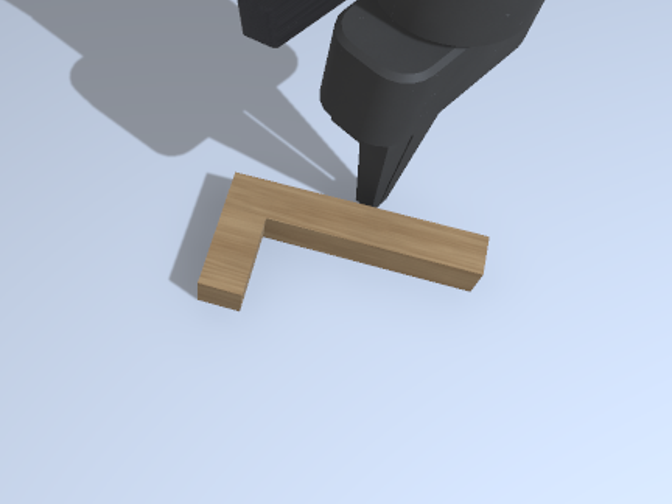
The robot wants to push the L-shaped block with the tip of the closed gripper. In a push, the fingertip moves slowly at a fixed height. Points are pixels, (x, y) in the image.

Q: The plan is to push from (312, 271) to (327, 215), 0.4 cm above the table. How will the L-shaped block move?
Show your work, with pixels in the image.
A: In the image, it goes mostly up.
The center of mass is at (321, 238). Projected to the push's height, it's at (319, 243).
The push's line passes through the center of mass.
Pushing up, through the center of mass, slides it with almost no turn.
Answer: It slides along with almost no turn.
